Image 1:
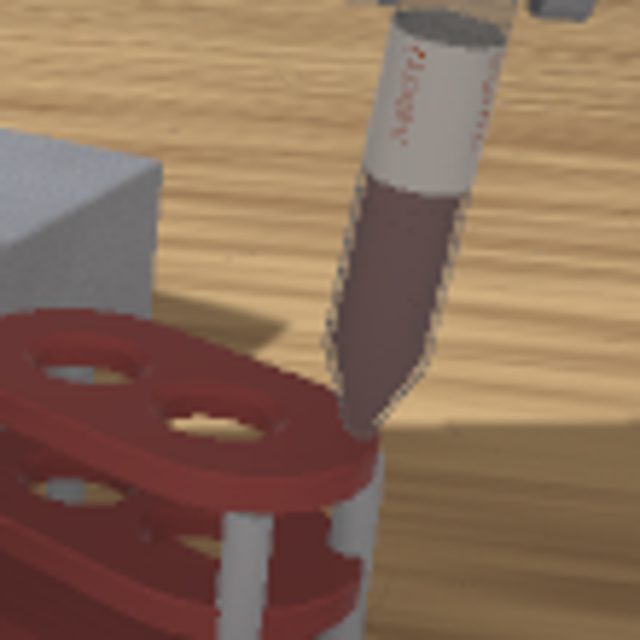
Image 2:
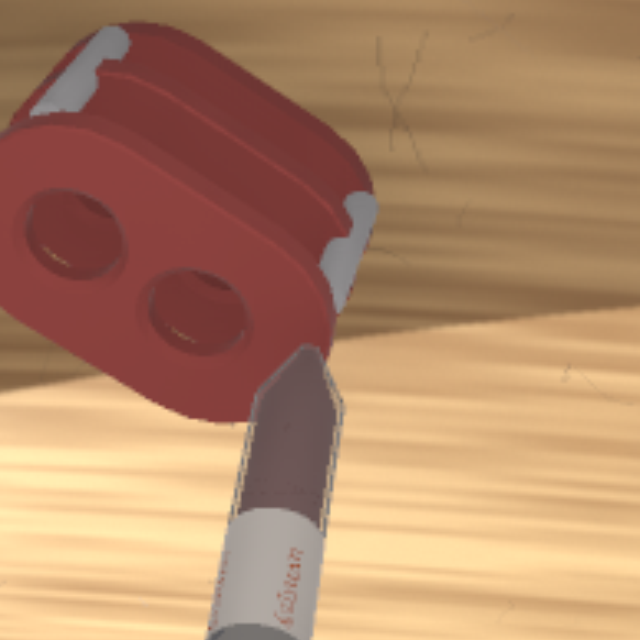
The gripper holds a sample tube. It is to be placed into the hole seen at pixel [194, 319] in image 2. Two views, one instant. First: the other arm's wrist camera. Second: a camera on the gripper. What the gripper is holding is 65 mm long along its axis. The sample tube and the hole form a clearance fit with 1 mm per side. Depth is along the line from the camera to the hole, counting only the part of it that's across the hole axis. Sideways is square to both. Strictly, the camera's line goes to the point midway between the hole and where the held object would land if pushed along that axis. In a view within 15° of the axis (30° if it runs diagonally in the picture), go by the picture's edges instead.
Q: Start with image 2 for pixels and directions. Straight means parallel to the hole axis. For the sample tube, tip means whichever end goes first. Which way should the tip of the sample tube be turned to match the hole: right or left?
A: Right
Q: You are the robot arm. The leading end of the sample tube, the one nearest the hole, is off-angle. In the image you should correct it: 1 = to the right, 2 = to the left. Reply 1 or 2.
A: 1
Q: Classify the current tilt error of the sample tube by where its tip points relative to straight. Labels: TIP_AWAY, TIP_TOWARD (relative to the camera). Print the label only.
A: TIP_TOWARD
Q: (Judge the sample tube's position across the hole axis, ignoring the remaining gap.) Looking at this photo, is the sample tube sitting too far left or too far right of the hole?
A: It's sitting too far right.
